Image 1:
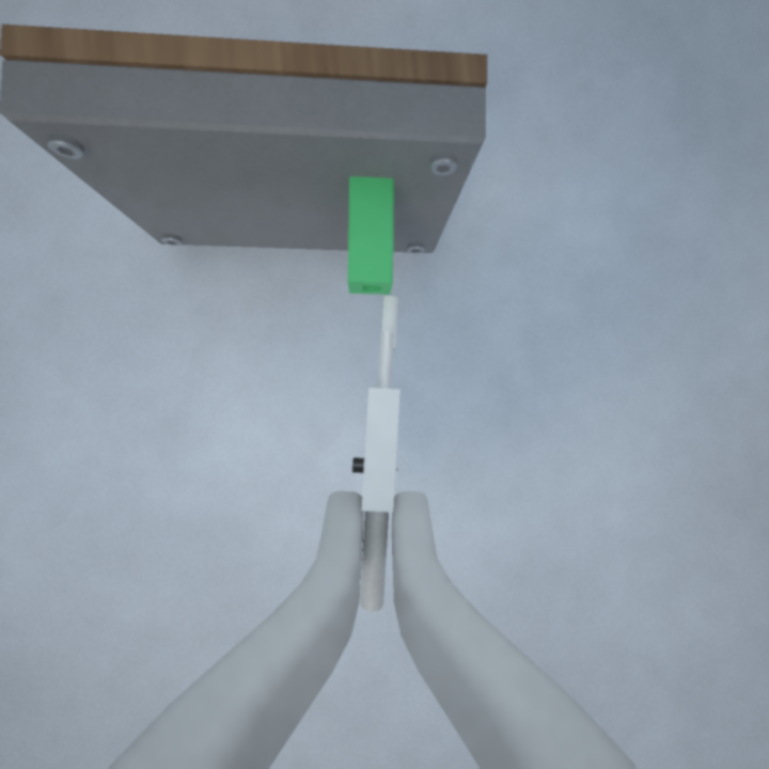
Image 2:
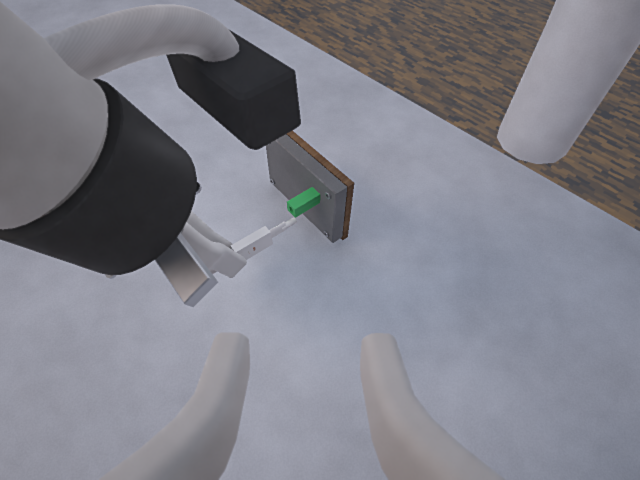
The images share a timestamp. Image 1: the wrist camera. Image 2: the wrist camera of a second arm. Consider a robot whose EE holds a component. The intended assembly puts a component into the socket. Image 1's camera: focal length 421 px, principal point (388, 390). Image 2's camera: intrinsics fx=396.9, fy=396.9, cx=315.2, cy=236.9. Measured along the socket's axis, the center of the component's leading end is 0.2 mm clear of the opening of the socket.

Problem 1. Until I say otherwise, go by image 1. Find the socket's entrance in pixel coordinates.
(370, 288)
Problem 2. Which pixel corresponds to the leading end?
(389, 297)
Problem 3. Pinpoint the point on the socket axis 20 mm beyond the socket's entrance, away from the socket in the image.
(368, 395)
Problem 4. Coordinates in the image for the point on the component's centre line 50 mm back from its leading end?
(374, 549)
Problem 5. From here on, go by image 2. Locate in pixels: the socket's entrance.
(291, 209)
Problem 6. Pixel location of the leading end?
(295, 219)
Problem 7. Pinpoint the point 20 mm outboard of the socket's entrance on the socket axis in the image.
(262, 226)
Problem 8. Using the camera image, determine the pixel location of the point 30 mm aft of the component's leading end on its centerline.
(251, 245)
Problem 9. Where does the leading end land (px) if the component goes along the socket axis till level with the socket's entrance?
(295, 219)
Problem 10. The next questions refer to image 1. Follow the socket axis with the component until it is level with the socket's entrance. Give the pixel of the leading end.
(389, 296)
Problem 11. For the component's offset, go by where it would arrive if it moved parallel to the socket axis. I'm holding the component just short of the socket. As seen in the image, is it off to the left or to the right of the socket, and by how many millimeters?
To the right, 4 mm
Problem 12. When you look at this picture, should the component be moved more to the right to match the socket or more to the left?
left
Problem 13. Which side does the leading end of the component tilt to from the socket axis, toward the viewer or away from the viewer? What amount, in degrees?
toward, 2°
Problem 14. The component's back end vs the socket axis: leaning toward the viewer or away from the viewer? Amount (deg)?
away, 2°
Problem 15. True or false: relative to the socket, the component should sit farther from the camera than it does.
False
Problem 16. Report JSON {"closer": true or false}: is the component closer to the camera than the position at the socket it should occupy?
{"closer": false}
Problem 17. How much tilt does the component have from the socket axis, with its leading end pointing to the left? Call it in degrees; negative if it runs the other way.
-3
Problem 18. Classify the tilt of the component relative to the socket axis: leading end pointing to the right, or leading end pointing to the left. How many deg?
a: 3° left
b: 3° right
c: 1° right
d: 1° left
b
